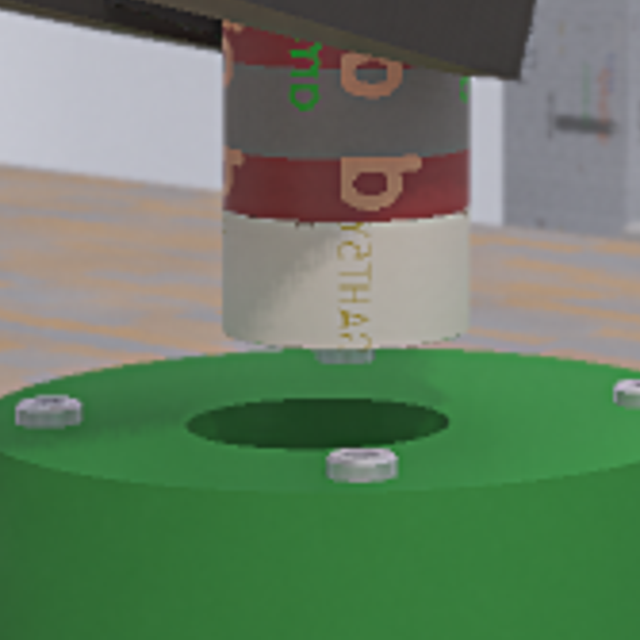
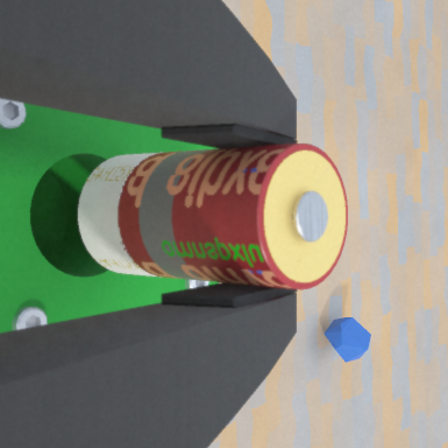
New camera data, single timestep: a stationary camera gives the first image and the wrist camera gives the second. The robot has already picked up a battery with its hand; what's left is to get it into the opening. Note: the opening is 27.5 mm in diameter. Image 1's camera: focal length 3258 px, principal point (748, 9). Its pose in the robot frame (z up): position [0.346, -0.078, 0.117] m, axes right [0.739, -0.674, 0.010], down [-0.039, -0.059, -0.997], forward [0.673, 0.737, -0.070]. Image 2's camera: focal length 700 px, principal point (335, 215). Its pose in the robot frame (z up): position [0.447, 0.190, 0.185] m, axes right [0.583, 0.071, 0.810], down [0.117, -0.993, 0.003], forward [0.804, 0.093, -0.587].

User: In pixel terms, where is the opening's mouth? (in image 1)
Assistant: (318, 422)
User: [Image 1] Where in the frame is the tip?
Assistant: (345, 330)
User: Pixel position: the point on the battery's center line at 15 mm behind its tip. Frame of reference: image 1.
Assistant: (346, 189)
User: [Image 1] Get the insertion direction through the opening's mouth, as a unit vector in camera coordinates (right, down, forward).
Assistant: [-0.01, 1.00, 0.07]
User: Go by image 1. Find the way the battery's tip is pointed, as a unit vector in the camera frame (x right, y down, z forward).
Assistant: [-0.02, 1.00, 0.07]
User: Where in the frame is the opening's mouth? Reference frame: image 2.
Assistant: (87, 215)
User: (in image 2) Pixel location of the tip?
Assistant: (129, 214)
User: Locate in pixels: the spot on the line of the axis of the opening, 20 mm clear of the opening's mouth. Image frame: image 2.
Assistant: (146, 215)
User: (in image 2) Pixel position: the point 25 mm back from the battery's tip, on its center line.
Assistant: (209, 215)
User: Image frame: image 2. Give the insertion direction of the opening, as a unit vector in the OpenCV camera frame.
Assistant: [-0.81, 0.00, 0.59]
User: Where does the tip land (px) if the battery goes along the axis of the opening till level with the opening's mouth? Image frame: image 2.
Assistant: (103, 214)
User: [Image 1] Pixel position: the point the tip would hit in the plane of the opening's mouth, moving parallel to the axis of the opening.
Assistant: (345, 417)
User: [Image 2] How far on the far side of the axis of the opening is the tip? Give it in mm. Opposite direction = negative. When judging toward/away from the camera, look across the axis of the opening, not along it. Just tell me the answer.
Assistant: +4
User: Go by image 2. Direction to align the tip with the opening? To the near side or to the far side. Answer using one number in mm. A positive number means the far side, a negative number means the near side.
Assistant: -4
